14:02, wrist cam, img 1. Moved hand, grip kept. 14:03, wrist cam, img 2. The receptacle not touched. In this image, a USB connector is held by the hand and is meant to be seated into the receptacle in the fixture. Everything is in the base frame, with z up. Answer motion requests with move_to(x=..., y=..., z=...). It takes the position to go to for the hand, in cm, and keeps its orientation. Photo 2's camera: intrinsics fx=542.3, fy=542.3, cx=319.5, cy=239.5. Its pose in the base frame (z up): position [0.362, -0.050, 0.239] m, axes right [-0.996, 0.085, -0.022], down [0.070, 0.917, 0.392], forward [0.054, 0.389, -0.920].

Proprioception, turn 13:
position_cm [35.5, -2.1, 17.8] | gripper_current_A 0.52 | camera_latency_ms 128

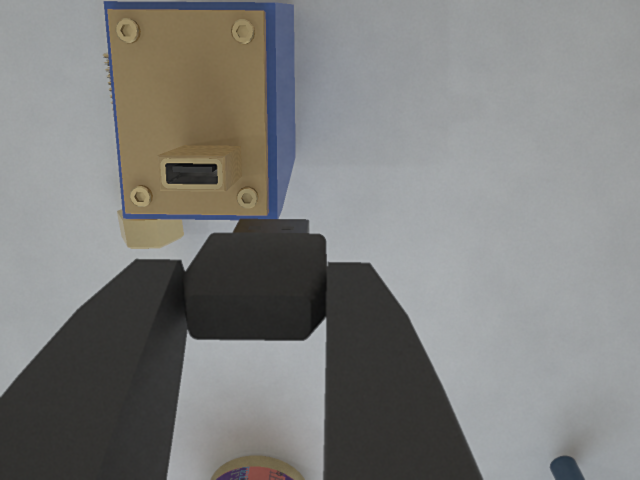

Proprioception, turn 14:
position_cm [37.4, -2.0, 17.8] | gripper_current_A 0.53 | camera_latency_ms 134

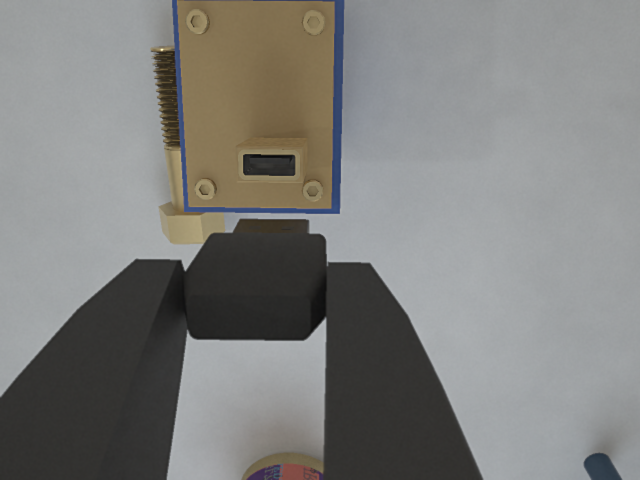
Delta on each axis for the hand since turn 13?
[1.9, 0.1, 0.0]
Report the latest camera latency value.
134 ms
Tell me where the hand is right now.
[37.4, -2.0, 17.8]
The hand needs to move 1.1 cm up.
move_to(x=37.4, y=-2.0, z=18.9)
